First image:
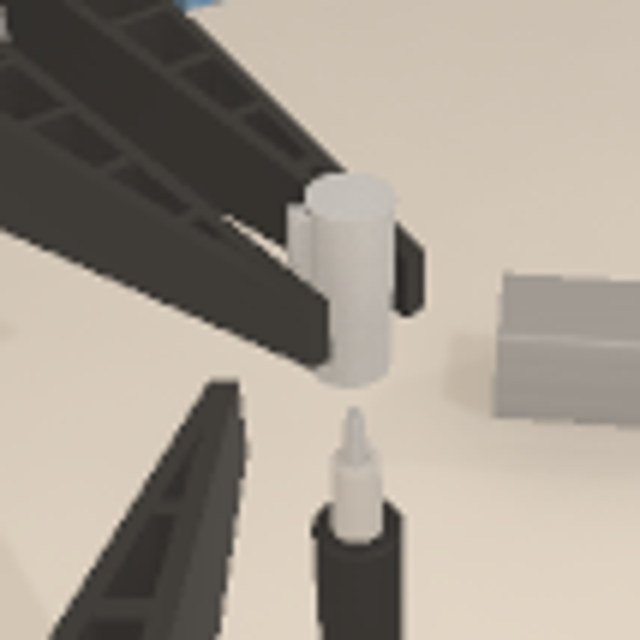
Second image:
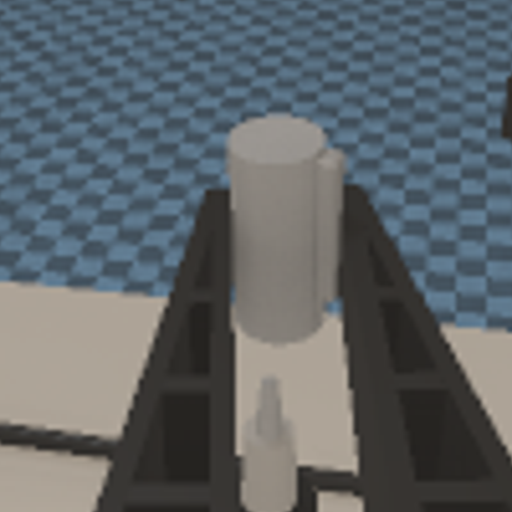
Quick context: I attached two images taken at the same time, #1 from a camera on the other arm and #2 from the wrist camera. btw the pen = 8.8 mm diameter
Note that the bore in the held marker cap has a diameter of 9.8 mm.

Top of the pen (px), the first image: (354, 412)
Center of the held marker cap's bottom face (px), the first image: (348, 362)
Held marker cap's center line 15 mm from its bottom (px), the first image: (349, 281)
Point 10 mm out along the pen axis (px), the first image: (352, 363)
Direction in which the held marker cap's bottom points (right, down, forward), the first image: [-0.04, 0.73, 0.68]
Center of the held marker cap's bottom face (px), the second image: (280, 317)
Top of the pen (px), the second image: (269, 381)
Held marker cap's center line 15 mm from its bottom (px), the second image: (278, 231)
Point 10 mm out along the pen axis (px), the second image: (270, 329)
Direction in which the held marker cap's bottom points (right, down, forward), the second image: [0.05, 0.82, 0.58]
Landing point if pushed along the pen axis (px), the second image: (279, 377)
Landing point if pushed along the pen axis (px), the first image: (350, 419)
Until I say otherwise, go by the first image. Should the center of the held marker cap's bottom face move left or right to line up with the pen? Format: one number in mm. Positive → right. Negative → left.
+0.6
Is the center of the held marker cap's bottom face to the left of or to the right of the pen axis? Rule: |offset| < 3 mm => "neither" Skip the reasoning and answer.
neither
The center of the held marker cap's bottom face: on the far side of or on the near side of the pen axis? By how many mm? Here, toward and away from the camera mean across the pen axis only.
1.6 mm to the near side
